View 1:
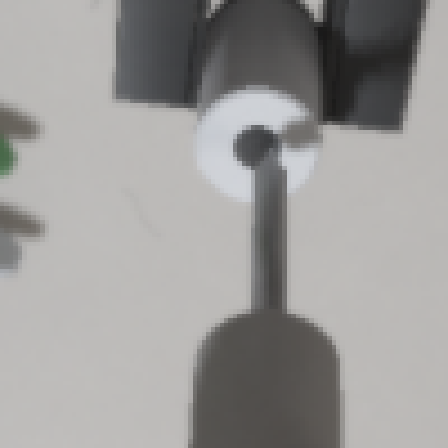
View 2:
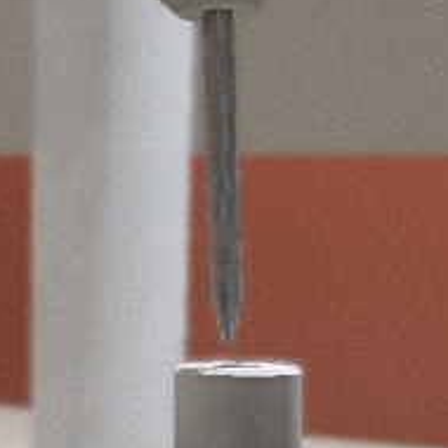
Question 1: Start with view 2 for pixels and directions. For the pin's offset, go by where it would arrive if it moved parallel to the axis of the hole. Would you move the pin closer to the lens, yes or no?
No
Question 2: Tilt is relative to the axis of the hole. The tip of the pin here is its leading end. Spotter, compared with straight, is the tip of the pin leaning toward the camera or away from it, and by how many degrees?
Toward the camera, 5°
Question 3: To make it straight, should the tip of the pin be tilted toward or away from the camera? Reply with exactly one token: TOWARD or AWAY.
AWAY
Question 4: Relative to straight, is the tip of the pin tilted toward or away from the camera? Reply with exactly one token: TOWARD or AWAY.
TOWARD
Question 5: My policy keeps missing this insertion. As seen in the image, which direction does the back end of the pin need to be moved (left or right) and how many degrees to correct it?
Right, 2 degrees
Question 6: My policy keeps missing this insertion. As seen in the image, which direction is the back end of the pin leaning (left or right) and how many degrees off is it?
Left, 2 degrees
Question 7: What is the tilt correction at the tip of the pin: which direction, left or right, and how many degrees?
Left, 2°
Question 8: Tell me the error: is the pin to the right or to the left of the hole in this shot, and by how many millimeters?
To the left, 0.8 millimeters
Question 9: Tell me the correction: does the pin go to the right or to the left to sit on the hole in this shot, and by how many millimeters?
To the right, 0.8 millimeters
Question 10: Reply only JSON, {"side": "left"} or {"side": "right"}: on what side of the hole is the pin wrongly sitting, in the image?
{"side": "left"}
